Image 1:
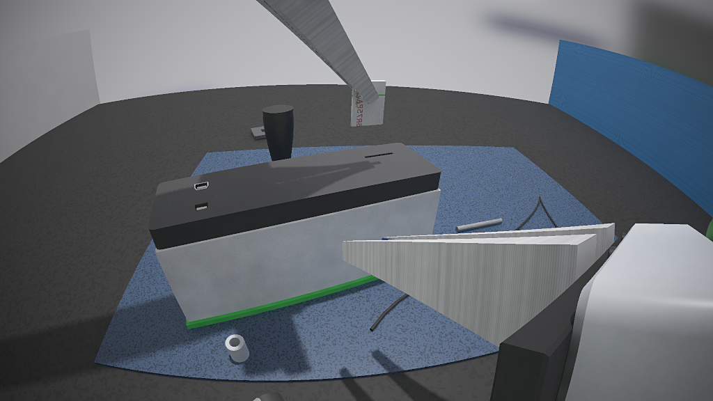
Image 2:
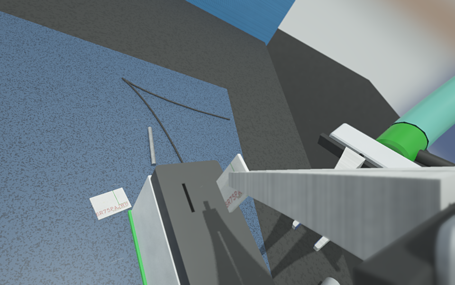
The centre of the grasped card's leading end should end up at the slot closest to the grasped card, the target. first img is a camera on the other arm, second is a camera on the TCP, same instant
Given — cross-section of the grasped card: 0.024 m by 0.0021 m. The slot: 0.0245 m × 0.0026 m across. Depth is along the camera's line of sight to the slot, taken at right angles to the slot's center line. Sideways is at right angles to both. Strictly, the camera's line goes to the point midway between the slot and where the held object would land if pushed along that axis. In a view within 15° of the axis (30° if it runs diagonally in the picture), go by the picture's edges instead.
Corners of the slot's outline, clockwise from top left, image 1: (364, 156), (391, 152), (393, 153), (366, 157)
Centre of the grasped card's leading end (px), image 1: (366, 125)
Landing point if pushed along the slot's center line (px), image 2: (206, 214)
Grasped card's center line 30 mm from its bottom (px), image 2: (245, 171)
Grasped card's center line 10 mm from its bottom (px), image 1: (367, 111)
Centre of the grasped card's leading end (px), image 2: (223, 196)
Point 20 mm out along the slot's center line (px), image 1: (380, 131)
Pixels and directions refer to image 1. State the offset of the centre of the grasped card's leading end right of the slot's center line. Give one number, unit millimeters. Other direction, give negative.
-10.5
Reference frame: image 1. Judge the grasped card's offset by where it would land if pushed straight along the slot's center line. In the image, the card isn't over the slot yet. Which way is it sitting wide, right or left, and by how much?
Left, 10.5 mm
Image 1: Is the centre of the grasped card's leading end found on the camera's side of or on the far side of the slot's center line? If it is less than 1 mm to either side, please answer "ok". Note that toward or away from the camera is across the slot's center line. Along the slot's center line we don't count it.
Camera's side
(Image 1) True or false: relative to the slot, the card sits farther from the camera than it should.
False
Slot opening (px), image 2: (188, 197)
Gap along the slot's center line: 29.3 mm
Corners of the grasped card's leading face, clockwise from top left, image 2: (216, 181), (218, 181), (231, 212), (229, 212)
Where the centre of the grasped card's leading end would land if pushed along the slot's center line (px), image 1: (365, 162)
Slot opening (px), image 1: (379, 154)
